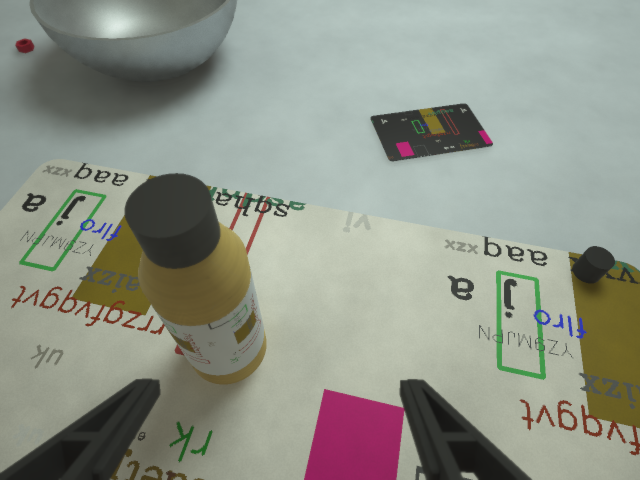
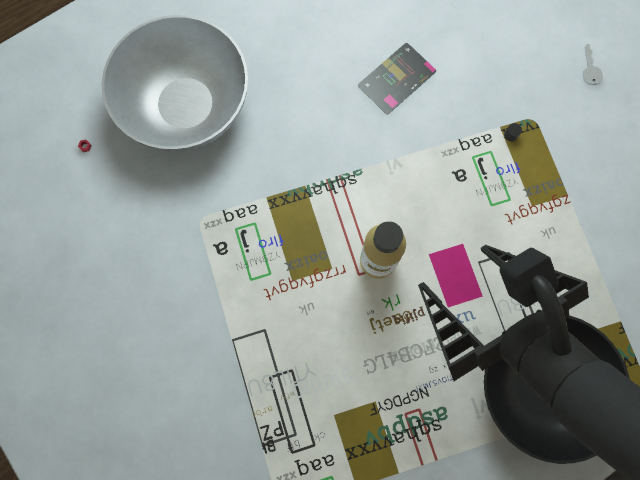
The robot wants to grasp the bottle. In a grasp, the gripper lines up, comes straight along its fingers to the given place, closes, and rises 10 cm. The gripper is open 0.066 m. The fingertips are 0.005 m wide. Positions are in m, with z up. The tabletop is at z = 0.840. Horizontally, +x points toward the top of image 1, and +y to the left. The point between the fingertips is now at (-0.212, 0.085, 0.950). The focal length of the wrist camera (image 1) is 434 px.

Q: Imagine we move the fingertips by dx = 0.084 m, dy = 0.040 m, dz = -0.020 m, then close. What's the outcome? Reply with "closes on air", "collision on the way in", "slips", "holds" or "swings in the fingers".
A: holds

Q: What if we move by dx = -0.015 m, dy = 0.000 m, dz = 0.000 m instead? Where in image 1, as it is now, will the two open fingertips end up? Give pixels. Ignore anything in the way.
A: (148, 445) and (405, 445)

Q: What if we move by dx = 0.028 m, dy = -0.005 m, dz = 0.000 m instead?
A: (196, 297) and (406, 297)

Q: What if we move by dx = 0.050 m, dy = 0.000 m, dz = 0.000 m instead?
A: (192, 238) and (383, 239)

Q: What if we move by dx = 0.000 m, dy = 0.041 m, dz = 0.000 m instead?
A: (10, 385) and (250, 386)

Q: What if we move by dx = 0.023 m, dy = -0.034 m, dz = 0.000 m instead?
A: (286, 311) and (500, 311)

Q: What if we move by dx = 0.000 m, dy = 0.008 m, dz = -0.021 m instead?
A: (154, 407) and (363, 407)

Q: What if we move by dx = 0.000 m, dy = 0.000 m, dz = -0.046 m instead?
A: (197, 425) and (379, 425)

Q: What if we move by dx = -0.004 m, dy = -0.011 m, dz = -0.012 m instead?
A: (206, 414) and (431, 415)
